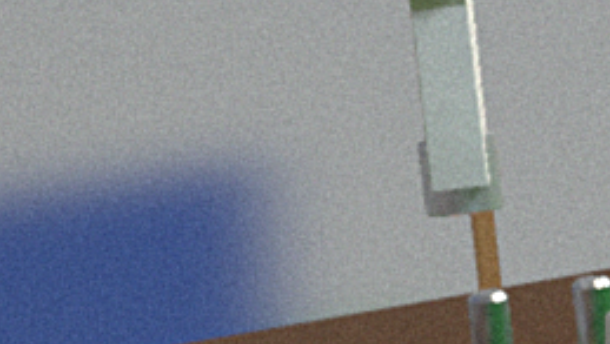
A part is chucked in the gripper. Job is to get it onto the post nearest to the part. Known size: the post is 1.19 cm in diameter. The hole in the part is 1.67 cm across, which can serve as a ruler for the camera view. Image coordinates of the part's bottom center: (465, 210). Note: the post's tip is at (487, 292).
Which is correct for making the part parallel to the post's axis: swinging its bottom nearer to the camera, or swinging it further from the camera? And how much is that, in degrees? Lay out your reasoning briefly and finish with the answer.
If it were straight, the part would be seen about 84° from end-on
It's seen about 84° from end-on
Its back end leans 84 - 84 = 0°
Answer: 0 degrees
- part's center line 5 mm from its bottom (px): (463, 192)
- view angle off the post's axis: 79 degrees
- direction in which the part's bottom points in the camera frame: [0.12, 0.99, -0.02]
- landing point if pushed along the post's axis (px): (475, 294)
